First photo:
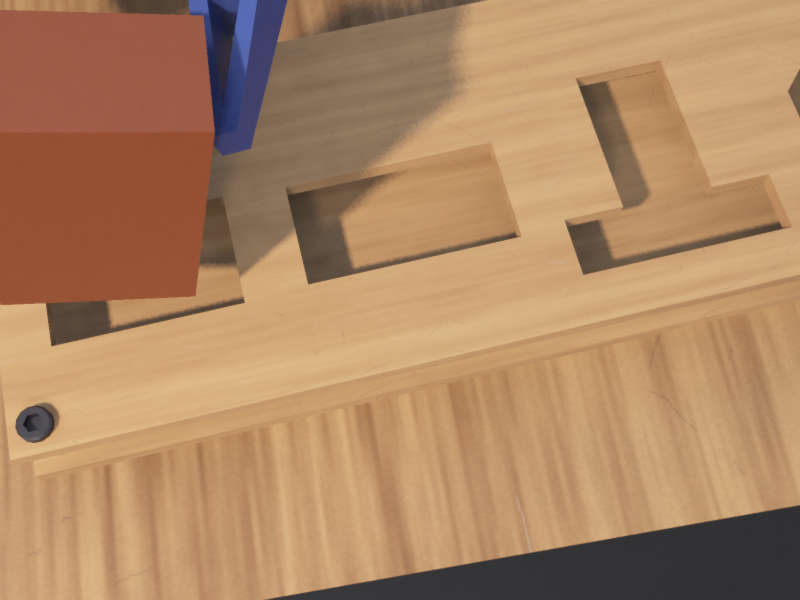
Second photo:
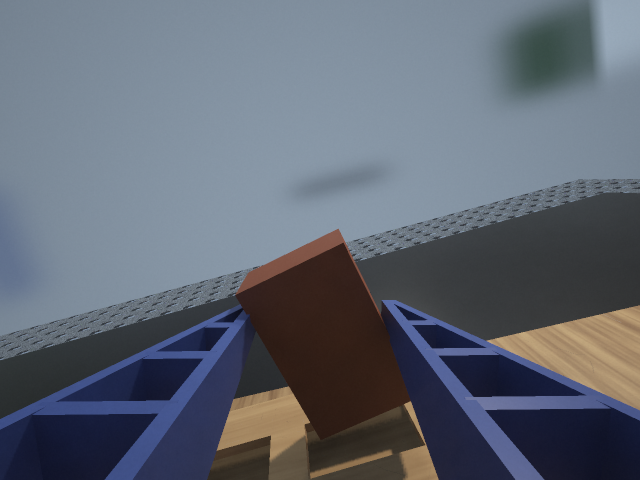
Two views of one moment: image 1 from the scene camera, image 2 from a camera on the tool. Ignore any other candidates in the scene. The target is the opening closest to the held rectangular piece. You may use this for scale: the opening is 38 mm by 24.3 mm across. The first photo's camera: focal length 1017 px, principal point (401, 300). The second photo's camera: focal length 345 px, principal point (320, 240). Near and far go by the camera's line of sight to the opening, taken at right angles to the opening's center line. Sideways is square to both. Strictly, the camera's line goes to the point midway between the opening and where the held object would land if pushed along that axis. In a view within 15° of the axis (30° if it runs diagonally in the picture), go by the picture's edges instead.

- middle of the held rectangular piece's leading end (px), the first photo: (98, 251)
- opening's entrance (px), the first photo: (139, 269)
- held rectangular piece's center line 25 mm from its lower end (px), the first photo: (93, 181)
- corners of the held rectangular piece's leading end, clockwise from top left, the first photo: (0, 205), (187, 201), (195, 296), (0, 305)
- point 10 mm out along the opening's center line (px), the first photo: (127, 248)
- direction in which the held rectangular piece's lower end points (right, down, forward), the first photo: [-0.23, 0.42, 0.88]
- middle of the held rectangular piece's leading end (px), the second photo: (365, 397)
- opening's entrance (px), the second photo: (359, 433)
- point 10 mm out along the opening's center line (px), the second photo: (353, 409)
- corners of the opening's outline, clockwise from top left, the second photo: (304, 424), (400, 397), (425, 445), (308, 479)
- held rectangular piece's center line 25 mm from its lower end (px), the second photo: (333, 337)
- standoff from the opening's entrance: 12.7 mm
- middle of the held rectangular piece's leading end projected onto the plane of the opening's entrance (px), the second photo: (372, 428)
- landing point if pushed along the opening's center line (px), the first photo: (115, 277)
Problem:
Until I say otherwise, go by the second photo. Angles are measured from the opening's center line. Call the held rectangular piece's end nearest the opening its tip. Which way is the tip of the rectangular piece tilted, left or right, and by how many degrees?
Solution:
Right, 13 degrees
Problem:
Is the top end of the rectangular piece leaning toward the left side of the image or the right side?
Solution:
Left side
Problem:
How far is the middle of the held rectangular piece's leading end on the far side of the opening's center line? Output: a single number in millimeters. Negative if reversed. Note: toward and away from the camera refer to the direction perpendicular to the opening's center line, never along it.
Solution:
0.9
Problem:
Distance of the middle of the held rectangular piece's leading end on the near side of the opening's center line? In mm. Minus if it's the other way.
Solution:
-0.9
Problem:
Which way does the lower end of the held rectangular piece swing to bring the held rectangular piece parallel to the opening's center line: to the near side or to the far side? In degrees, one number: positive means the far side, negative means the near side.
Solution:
-1
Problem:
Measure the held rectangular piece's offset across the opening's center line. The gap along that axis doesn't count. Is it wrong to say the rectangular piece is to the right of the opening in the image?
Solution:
No
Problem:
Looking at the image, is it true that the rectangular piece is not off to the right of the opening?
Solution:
No
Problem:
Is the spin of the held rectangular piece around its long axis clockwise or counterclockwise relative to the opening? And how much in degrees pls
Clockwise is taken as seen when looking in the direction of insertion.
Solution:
5° clockwise
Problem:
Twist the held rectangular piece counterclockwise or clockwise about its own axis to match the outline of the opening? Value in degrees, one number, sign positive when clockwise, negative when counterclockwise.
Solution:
-5
